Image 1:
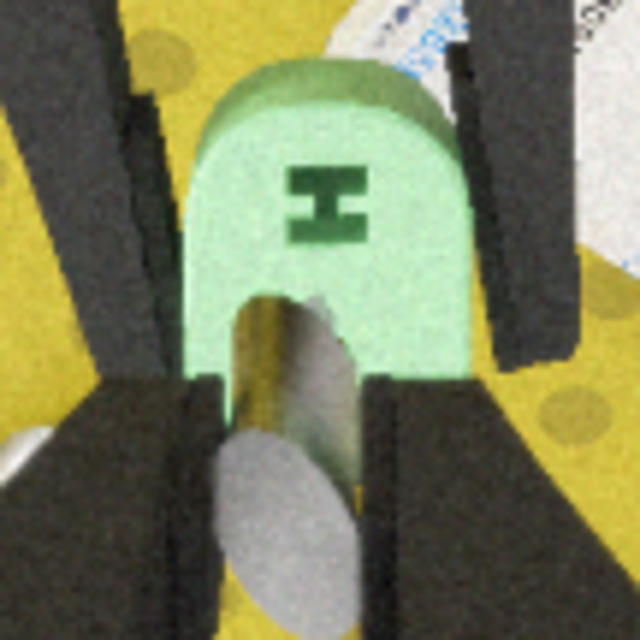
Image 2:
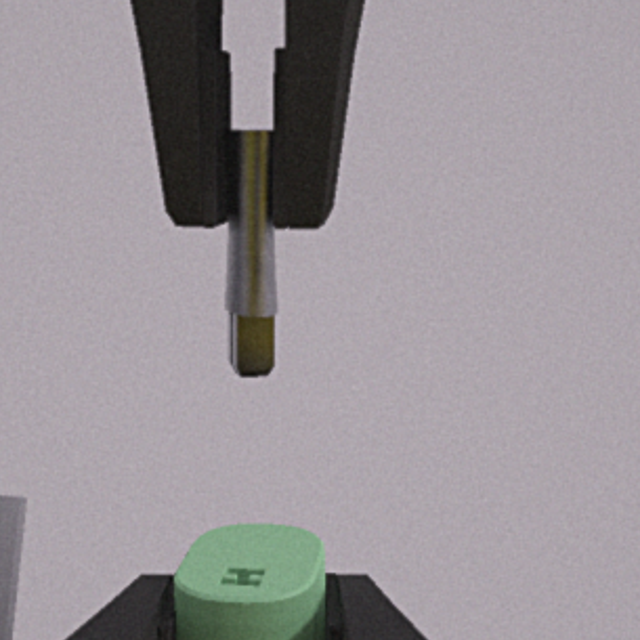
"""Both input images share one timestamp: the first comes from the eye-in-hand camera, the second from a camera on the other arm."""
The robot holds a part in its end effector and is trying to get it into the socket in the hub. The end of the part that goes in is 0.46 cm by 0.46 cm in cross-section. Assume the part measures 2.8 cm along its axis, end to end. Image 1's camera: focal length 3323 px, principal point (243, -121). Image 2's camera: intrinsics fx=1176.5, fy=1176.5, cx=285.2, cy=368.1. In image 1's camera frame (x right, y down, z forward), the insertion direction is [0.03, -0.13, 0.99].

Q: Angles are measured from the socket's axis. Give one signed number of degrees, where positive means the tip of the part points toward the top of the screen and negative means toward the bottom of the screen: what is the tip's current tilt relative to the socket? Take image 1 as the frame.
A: 3
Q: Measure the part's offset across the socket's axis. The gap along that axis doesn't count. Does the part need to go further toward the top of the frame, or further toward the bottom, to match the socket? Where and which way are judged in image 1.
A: Further toward the top
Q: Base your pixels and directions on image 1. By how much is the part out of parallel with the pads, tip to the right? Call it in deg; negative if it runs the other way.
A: 0
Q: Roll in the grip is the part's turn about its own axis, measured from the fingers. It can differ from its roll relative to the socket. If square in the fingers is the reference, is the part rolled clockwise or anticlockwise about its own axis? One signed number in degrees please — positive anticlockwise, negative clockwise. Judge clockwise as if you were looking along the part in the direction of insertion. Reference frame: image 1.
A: 25
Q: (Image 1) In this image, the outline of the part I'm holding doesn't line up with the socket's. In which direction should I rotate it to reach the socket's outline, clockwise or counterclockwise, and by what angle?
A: Clockwise, 25°.
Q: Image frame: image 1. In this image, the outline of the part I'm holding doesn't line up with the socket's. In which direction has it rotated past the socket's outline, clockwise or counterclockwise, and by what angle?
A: Counterclockwise, 25°.
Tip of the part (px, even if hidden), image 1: (302, 338)
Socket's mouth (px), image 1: (328, 206)
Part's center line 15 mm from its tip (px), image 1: (295, 436)
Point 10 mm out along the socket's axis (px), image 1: (328, 246)
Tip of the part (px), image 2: (251, 374)
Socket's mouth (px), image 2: (242, 575)
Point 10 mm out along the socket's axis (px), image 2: (240, 498)
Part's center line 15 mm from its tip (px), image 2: (250, 245)
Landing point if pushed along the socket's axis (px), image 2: (255, 572)
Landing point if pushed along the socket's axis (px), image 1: (305, 227)
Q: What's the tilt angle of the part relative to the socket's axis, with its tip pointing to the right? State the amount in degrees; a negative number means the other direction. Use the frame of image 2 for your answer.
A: -1
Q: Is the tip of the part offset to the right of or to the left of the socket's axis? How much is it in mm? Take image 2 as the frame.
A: 1.6 mm right
